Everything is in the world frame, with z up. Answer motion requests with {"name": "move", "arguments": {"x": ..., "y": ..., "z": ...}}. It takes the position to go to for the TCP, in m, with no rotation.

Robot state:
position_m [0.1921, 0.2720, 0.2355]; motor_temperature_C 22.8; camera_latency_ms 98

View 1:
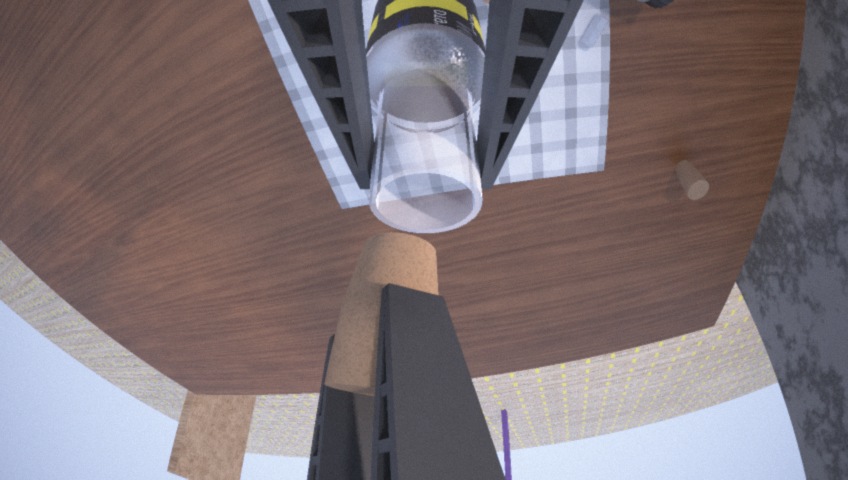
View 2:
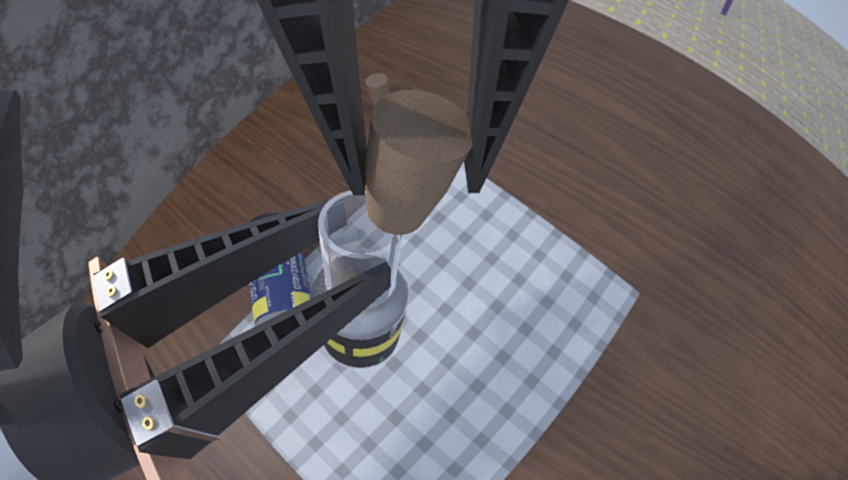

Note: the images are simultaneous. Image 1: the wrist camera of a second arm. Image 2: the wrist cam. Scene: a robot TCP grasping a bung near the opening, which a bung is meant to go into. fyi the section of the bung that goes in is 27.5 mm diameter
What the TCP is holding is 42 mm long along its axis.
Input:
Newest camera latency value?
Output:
98 ms

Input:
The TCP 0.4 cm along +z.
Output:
{"name": "move", "arguments": {"x": 0.1921, "y": 0.2720, "z": 0.2395}}
